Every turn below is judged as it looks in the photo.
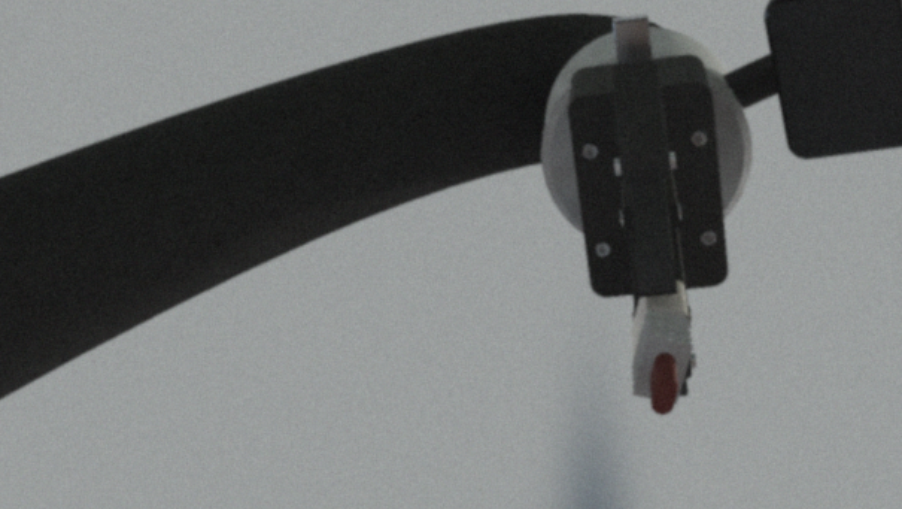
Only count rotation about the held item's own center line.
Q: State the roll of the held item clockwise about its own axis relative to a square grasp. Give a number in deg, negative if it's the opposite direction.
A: 19
